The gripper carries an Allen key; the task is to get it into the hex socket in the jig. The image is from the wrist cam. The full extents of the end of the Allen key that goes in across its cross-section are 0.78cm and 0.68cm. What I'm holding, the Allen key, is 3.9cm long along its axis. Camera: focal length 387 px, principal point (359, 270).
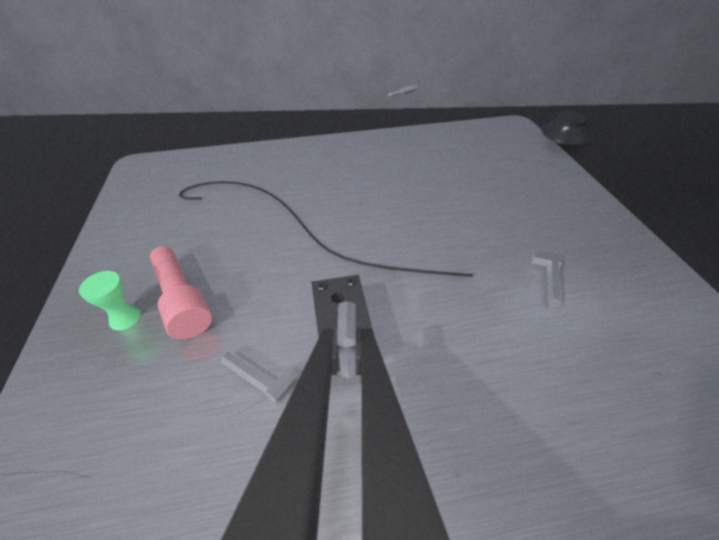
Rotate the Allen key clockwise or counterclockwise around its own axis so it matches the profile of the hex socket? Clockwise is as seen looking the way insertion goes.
counterclockwise
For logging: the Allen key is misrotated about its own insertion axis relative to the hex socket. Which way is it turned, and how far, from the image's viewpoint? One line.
clockwise 11 degrees
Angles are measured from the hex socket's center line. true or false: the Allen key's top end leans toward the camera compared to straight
true
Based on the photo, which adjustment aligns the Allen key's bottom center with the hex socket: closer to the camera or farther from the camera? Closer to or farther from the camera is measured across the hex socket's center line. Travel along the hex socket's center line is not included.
farther
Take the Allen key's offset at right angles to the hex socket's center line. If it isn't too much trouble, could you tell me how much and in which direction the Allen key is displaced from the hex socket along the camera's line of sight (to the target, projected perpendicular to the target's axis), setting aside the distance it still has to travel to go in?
45 mm toward the camera
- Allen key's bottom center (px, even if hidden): (348, 371)
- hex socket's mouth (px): (337, 297)
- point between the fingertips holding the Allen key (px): (347, 335)
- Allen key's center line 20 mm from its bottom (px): (347, 351)
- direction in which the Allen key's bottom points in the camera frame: [0.00, 0.62, 0.78]
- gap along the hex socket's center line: 0 mm
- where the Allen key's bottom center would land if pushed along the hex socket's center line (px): (348, 371)
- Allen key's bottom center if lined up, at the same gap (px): (337, 297)
